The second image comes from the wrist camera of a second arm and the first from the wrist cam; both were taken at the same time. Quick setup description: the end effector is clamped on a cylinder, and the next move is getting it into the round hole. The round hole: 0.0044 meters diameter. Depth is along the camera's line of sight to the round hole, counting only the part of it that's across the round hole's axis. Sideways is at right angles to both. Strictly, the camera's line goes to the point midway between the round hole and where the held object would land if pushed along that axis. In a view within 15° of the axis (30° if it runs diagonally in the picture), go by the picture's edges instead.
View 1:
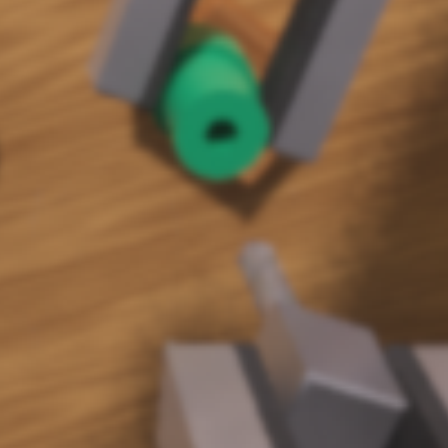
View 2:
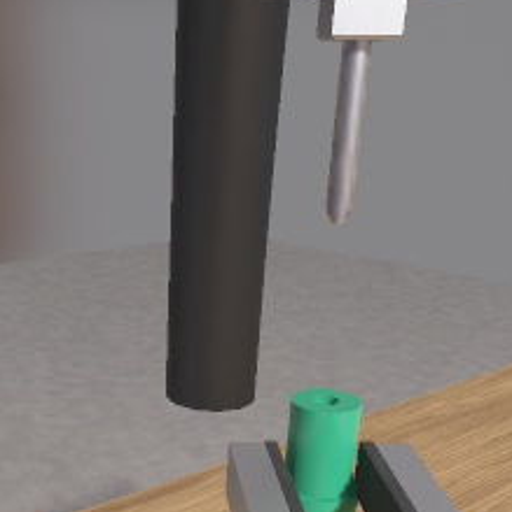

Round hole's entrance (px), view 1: (221, 134)
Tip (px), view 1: (252, 251)
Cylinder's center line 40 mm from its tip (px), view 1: (328, 421)
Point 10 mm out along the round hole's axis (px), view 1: (234, 161)
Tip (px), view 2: (337, 222)
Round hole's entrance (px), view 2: (326, 400)
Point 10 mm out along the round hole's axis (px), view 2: (332, 344)
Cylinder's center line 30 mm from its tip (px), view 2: (360, 15)
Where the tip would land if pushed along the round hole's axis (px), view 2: (318, 392)
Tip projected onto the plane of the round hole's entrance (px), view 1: (213, 162)
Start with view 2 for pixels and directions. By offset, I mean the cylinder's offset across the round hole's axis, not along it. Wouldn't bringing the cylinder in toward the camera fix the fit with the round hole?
Yes
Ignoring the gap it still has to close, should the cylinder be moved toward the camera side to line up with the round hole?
Yes
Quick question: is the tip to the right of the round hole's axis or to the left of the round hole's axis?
Left
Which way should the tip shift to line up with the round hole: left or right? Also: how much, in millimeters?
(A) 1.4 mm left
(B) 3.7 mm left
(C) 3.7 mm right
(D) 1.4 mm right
D
